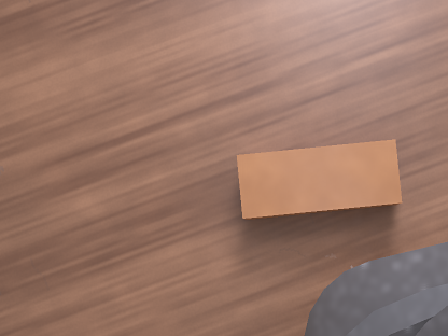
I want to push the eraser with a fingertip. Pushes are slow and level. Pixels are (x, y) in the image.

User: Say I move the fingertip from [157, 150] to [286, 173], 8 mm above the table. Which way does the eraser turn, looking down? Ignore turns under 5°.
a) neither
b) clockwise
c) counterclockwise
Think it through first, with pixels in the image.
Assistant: In the image, it goes mostly right.
The center of mass is at [319, 180].
The push's line passes through the center of mass.
Pushing right, through the center of mass, slides it with almost no turn.
Answer: a
